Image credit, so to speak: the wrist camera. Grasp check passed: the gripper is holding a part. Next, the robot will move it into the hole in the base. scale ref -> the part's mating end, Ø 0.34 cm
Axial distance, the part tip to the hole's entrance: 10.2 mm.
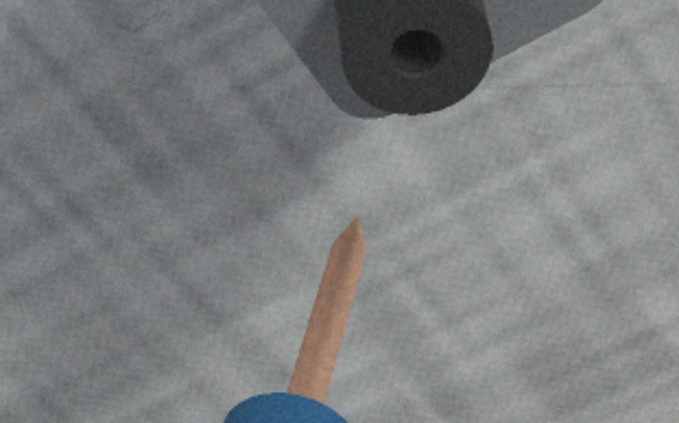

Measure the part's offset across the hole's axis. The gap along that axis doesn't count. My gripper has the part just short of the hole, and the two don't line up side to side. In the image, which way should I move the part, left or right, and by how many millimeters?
Right, 8 mm

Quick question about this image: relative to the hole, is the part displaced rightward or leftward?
It's displaced leftward.

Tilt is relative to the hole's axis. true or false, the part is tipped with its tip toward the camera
false

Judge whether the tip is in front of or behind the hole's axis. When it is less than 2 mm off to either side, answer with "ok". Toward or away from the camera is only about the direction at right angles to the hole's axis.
behind

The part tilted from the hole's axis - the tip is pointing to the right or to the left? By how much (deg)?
14° right

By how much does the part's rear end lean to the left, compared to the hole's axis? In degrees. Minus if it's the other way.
14

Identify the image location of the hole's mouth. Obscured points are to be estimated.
(416, 53)

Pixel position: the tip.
(357, 219)

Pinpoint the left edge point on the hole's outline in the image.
(391, 57)

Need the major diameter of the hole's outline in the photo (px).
52

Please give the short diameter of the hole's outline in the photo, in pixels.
42

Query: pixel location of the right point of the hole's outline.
(442, 49)

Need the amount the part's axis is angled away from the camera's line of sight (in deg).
38

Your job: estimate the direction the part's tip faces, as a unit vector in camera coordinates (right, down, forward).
[0.26, -0.59, 0.77]

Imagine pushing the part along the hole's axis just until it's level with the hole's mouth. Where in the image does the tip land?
(350, 156)

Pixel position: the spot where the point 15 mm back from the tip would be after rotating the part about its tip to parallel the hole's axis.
(370, 323)
